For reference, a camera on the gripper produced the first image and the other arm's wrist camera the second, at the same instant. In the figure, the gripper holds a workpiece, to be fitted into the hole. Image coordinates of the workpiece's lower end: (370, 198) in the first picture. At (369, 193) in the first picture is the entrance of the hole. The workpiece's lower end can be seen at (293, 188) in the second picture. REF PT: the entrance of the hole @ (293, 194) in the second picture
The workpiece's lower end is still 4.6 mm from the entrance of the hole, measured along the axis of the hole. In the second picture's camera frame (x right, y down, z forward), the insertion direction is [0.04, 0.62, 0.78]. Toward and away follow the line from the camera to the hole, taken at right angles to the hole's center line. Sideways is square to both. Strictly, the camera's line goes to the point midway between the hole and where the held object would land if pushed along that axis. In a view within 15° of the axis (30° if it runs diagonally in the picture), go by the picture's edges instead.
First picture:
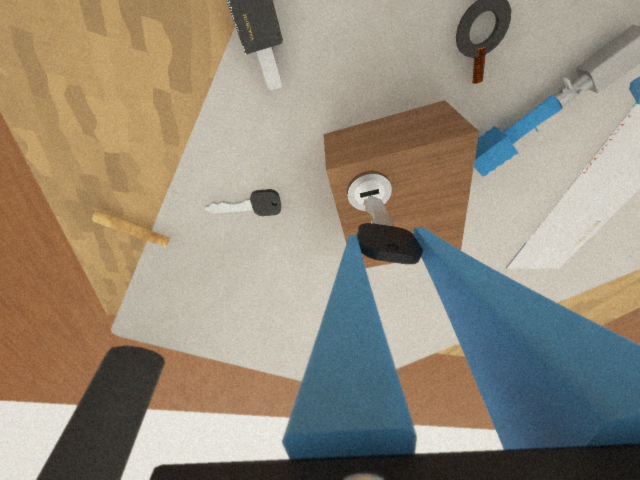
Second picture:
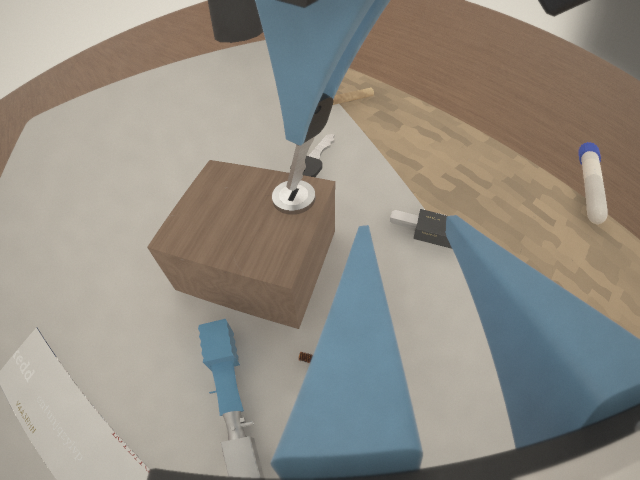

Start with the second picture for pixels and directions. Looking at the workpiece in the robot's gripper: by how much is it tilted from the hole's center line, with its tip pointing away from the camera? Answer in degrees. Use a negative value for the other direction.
8
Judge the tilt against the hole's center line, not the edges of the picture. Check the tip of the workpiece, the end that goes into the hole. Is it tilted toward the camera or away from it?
Away from it
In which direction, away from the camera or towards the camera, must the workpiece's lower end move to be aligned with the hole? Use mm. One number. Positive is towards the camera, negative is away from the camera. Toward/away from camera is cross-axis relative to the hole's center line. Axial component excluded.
-0.1
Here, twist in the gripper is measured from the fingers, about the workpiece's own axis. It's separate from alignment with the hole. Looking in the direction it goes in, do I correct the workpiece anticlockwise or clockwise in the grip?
anticlockwise
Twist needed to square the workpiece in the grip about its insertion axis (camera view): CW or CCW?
CCW
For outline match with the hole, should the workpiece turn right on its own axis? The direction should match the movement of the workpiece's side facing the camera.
Yes
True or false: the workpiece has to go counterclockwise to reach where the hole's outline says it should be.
True.
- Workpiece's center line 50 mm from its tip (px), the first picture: (391, 250)
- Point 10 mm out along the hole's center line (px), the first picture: (372, 205)
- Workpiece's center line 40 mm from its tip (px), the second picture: (309, 126)
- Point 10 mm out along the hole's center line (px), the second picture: (291, 179)
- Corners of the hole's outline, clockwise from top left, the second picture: (293, 187), (299, 188), (293, 201), (287, 200)
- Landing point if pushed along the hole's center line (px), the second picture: (293, 194)
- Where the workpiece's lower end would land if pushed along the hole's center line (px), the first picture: (369, 193)
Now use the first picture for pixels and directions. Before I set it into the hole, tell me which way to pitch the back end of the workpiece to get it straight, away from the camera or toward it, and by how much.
Away from the camera by 15°
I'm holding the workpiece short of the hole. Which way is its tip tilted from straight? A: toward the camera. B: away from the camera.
B
